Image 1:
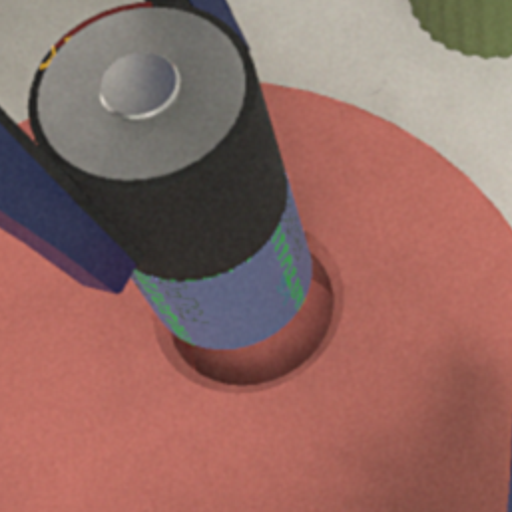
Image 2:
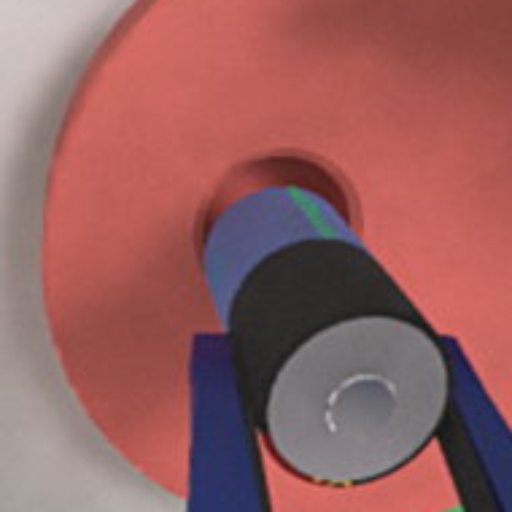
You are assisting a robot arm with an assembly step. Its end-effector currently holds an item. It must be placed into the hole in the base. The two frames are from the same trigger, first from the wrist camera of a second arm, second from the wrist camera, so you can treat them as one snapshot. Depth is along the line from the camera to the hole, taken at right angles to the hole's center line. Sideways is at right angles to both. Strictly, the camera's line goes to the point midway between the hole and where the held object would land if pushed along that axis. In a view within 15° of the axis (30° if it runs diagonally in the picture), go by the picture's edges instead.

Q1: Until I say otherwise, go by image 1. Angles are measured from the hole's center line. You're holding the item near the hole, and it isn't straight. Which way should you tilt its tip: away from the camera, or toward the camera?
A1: toward
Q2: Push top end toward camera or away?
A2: away
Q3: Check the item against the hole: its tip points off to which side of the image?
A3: Left
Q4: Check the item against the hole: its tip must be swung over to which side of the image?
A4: Right
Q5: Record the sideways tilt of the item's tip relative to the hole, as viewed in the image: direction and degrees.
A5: Left, 2°
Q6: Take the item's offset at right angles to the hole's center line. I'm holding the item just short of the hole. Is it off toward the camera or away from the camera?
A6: It's off away from the camera.
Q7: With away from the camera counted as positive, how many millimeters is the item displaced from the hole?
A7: 3 mm
